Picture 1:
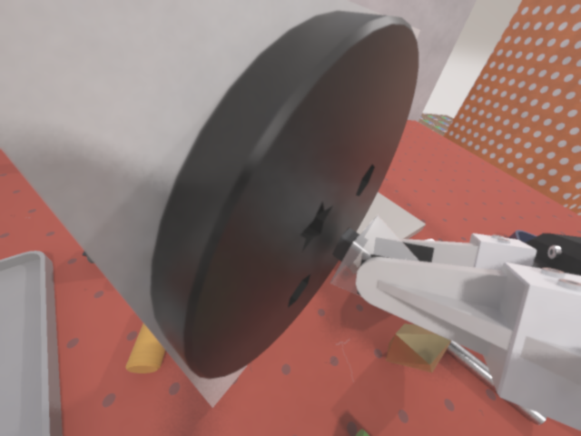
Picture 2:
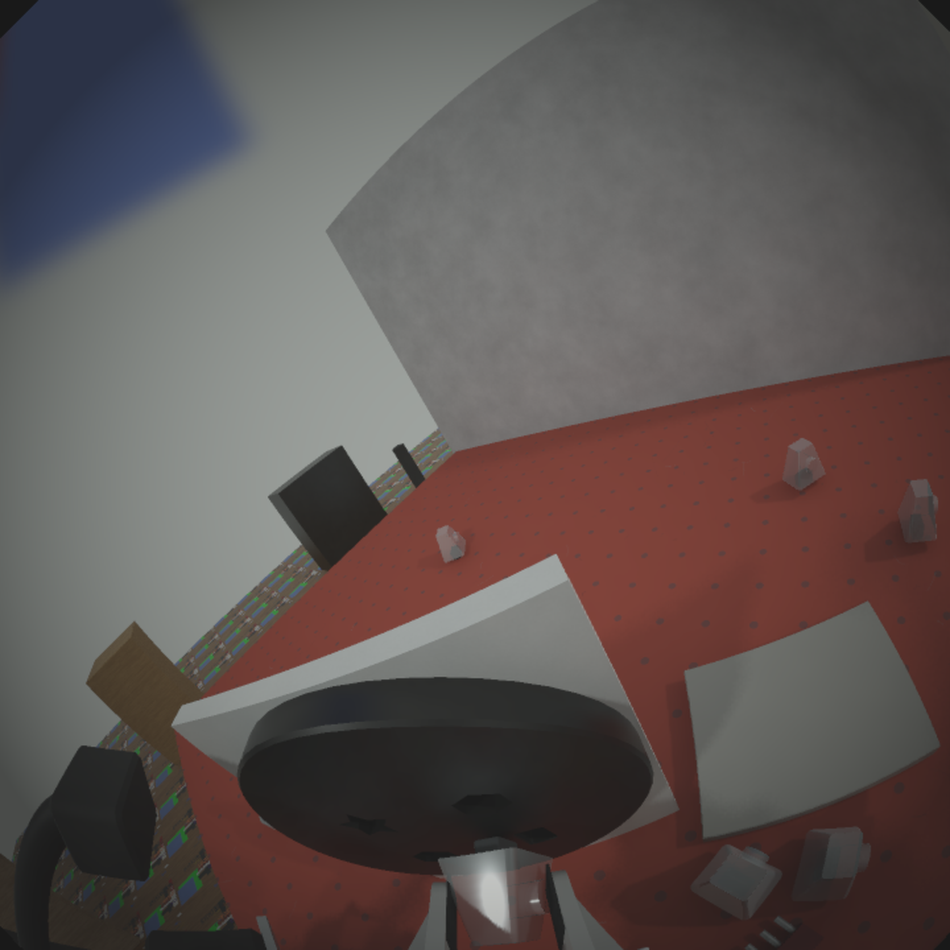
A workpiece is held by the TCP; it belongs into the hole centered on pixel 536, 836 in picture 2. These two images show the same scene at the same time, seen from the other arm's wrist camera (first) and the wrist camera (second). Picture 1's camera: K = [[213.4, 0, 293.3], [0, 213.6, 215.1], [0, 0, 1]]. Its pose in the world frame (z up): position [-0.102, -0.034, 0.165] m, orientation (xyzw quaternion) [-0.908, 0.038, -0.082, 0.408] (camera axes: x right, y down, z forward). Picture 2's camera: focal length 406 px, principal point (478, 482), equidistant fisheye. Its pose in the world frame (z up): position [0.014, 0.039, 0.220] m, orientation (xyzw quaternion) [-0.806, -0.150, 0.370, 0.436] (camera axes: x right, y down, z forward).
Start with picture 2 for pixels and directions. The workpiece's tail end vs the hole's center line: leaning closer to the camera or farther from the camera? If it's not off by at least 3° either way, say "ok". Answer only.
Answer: Farther
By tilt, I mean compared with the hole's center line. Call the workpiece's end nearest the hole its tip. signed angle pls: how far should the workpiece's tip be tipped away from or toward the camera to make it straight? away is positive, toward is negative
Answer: +5°
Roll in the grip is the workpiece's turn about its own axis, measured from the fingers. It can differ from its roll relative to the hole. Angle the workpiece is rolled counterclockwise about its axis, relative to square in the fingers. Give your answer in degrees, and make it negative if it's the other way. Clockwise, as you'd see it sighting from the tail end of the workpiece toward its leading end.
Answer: 25
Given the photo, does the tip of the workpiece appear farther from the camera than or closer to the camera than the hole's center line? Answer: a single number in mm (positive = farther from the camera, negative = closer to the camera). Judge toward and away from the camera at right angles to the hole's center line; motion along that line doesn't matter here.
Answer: -6
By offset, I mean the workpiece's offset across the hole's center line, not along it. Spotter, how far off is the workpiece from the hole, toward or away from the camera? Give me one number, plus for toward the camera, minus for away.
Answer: +6 mm
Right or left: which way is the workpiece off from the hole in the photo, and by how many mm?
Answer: Left, 13 mm
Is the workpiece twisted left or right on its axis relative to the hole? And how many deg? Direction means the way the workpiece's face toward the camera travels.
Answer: Left, 1°
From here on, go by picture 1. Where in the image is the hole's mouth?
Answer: (341, 241)
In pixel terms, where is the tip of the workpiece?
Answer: (340, 241)
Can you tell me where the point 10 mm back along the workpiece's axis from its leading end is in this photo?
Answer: (358, 253)
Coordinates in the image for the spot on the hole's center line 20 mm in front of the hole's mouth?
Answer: (375, 261)
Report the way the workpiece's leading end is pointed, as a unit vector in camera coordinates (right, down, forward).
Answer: [-0.75, -0.54, 0.38]
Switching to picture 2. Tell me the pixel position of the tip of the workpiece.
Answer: (496, 842)
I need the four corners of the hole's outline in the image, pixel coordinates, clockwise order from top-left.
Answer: (512, 835), (541, 827), (558, 837), (531, 844)
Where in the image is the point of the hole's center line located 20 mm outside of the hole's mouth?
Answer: (545, 886)
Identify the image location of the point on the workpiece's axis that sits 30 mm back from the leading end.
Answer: (505, 923)
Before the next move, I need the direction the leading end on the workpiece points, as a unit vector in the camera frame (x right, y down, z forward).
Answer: [-0.07, -0.43, 0.90]
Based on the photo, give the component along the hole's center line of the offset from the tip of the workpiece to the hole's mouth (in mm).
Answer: 2 mm
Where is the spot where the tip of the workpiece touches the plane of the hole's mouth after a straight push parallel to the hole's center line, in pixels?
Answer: (495, 837)
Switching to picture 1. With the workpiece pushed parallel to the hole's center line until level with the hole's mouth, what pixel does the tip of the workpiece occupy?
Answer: (337, 239)
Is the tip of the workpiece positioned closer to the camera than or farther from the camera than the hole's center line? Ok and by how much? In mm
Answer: Closer, 15 mm
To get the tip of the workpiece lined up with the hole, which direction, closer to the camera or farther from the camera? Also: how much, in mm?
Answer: Farther, 15 mm
